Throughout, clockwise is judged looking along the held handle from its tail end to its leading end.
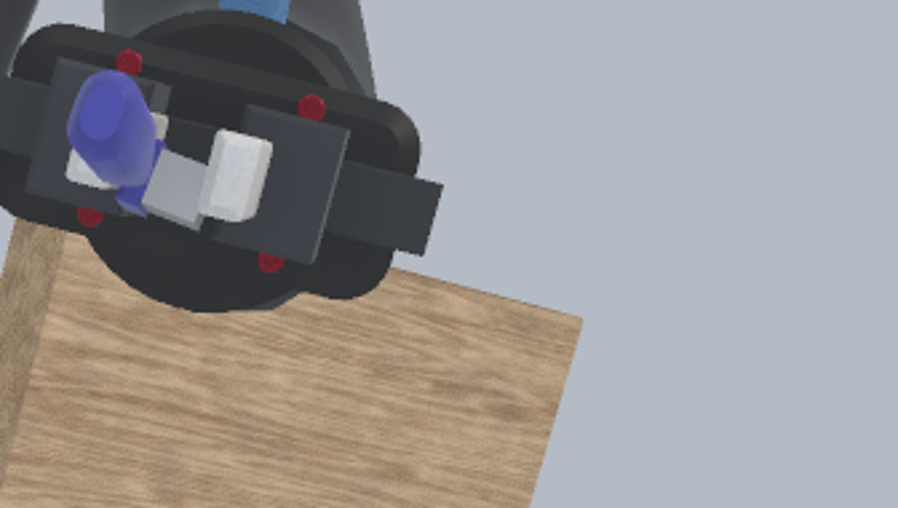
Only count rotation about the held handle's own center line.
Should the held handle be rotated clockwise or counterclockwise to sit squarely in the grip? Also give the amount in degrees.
7° clockwise
